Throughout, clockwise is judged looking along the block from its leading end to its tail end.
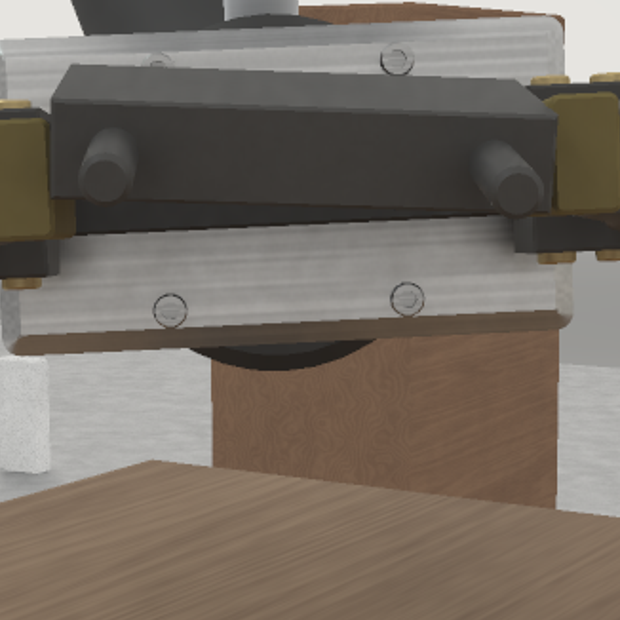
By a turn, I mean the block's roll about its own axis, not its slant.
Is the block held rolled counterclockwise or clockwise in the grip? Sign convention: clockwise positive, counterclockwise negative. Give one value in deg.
+4
